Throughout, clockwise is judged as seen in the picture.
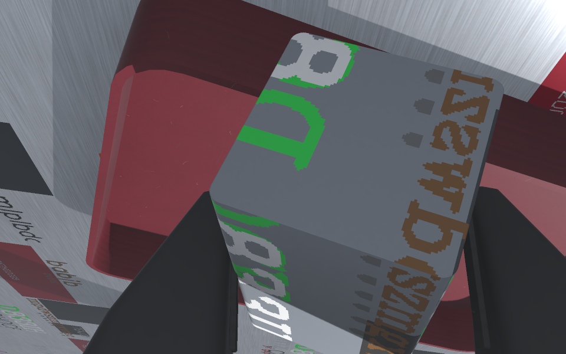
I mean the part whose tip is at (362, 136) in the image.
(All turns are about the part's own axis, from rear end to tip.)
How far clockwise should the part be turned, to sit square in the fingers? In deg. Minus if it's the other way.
-23
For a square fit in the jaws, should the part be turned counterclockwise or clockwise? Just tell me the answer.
Counterclockwise
